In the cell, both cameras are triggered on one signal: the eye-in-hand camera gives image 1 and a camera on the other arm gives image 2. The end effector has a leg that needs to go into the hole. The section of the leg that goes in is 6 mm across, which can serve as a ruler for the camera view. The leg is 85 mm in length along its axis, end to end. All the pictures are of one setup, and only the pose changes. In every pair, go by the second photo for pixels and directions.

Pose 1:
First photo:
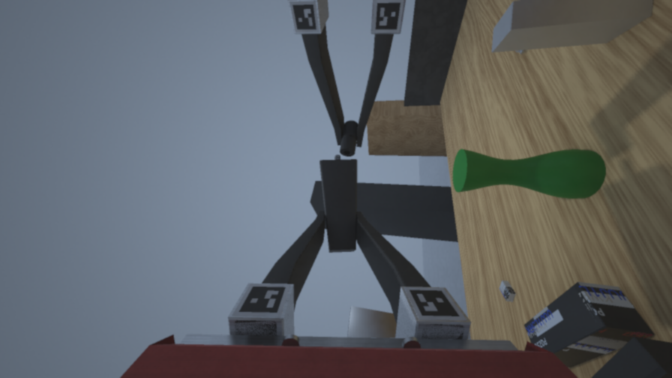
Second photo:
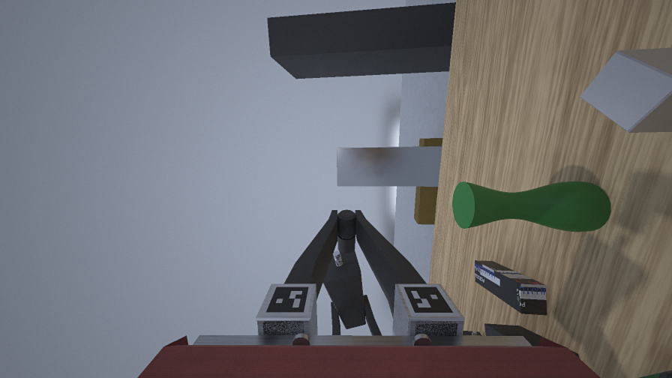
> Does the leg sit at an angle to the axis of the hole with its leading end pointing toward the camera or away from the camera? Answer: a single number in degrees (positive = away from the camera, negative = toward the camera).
-2

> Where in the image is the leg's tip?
[336, 253]

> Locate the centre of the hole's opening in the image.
[346, 248]

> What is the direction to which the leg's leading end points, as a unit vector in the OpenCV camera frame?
[-0.21, -0.88, -0.42]

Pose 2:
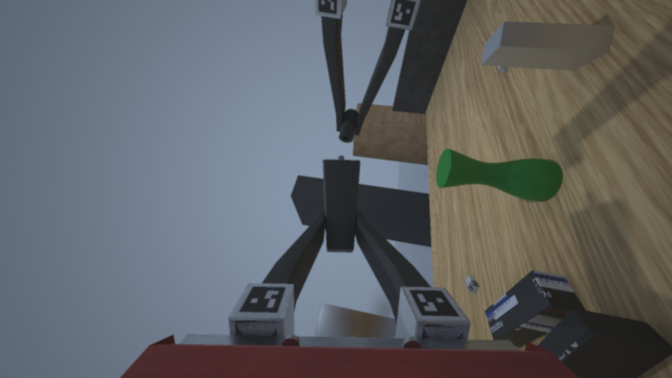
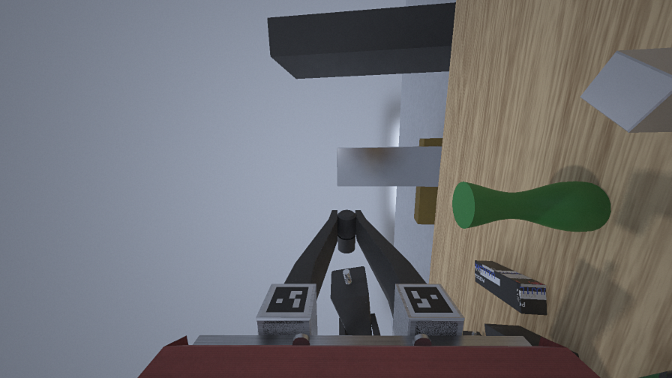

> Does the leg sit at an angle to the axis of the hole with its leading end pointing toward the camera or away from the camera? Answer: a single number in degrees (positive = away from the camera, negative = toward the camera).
-1

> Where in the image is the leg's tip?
[346, 271]

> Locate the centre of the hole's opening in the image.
[346, 248]

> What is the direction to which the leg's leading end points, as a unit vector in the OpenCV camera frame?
[-0.20, -0.89, -0.40]

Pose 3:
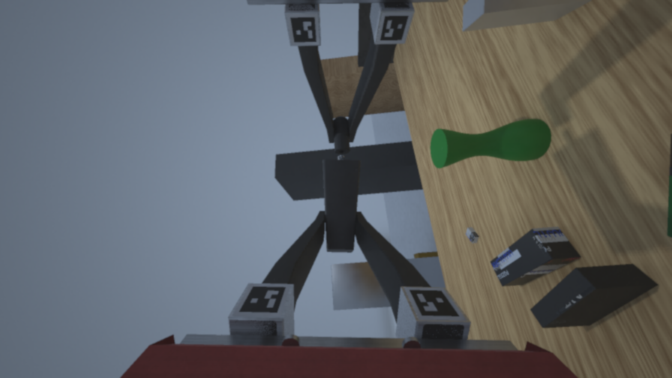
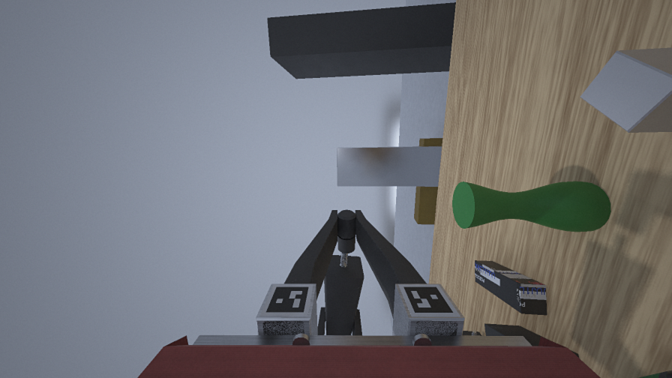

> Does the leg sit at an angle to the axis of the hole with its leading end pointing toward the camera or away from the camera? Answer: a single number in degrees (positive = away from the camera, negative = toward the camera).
10

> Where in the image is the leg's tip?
[344, 252]

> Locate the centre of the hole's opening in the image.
[346, 248]

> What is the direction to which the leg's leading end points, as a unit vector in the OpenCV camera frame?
[0.07, -0.97, -0.24]

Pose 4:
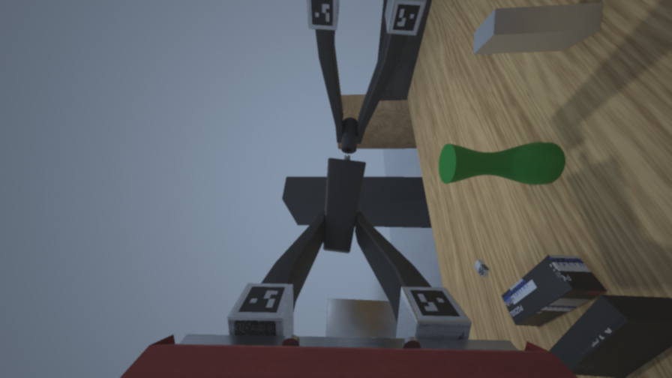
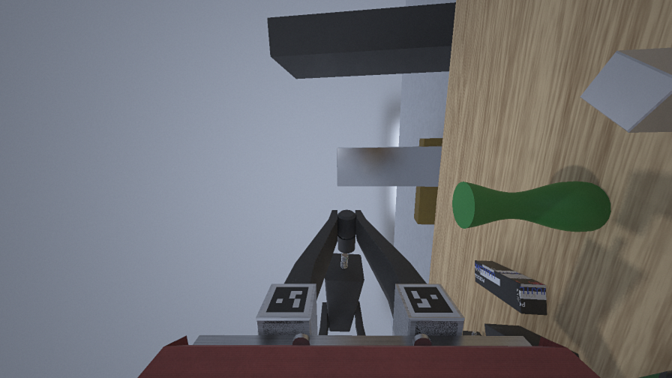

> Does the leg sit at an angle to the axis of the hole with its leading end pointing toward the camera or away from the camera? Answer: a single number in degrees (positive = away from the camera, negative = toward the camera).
-1

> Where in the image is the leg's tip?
[345, 255]

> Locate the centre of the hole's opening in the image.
[346, 248]

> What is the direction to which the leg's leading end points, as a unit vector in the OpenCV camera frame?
[0.05, -0.91, -0.41]

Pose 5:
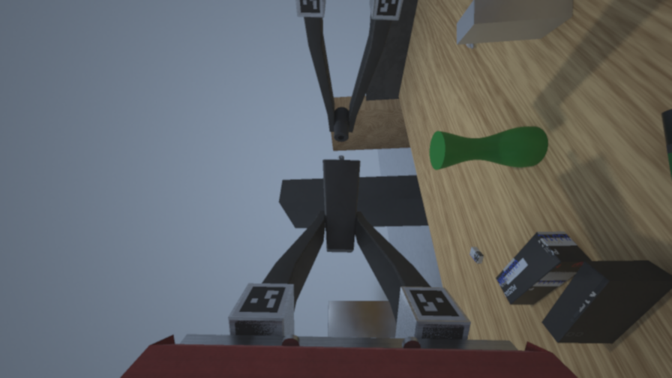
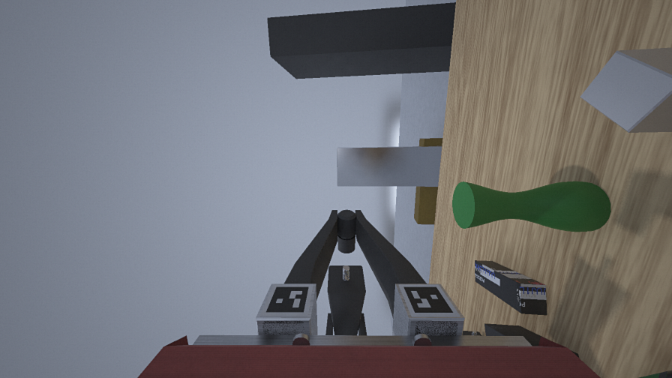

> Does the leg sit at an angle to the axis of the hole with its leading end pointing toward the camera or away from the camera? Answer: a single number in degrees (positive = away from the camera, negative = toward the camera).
0

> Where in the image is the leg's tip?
[346, 267]

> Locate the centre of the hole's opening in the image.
[346, 248]

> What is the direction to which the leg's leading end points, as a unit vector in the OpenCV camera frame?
[-0.01, -0.92, -0.39]
